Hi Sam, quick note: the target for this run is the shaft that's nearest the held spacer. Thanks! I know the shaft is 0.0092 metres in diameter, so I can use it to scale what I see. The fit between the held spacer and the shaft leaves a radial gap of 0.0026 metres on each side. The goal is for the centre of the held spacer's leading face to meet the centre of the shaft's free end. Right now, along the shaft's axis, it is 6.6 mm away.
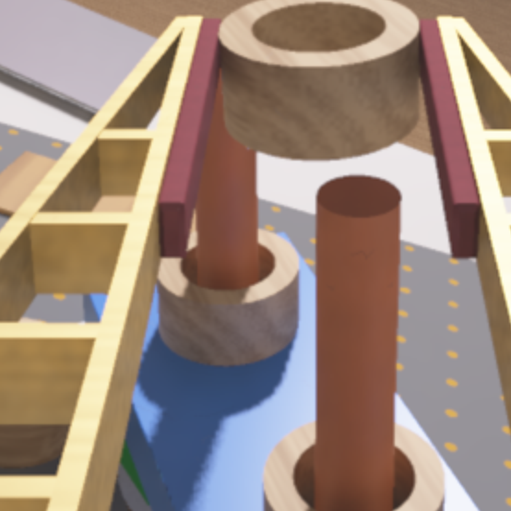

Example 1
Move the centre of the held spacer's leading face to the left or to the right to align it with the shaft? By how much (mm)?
right, 4.0 mm
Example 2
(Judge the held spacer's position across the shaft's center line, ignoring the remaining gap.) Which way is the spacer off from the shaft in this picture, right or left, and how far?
Left, 4.0 mm
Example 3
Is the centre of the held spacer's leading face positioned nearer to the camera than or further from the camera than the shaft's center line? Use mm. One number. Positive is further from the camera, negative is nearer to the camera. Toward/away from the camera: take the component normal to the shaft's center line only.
+5.5
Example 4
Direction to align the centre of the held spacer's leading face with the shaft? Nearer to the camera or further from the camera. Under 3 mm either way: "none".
nearer
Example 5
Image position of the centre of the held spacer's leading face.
(322, 116)
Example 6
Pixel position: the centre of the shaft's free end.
(358, 195)
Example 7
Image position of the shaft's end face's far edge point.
(358, 174)
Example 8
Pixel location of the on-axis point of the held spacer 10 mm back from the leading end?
(318, 31)
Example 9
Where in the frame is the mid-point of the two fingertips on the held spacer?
(319, 39)
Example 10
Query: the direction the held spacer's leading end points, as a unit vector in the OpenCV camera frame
[0.03, 0.94, 0.33]
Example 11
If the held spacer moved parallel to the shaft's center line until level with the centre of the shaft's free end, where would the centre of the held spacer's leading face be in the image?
(321, 169)
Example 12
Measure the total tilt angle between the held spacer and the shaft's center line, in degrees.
2°
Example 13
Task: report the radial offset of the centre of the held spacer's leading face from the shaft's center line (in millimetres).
6.8 mm
